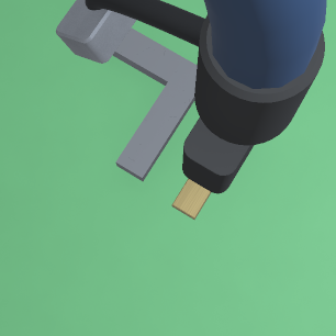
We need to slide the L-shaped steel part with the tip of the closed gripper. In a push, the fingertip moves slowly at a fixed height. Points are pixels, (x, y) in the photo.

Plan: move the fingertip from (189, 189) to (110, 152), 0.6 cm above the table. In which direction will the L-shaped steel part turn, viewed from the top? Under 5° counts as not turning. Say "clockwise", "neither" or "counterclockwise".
clockwise
